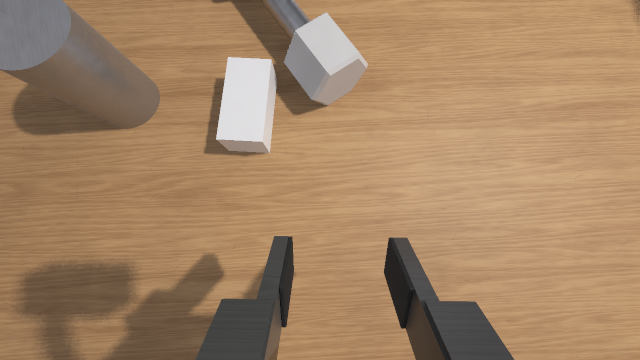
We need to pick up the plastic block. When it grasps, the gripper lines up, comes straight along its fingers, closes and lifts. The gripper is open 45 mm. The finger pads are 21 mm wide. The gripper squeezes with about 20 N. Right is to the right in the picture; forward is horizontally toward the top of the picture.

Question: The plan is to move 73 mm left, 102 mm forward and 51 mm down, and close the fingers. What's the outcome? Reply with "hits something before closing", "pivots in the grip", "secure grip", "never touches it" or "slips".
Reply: never touches it

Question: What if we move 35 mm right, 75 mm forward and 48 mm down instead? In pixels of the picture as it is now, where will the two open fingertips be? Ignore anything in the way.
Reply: (350, 141) and (411, 142)

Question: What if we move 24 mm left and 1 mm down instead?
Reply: (243, 253) and (335, 254)

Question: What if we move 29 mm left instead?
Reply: (232, 254) and (325, 255)

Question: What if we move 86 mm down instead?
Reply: (304, 243) and (359, 244)

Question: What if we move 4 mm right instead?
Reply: (302, 254) and (394, 255)

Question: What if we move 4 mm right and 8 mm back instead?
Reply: (301, 270) and (395, 271)

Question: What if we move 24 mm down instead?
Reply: (297, 250) and (375, 250)

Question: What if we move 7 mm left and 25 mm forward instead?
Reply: (281, 203) and (370, 204)
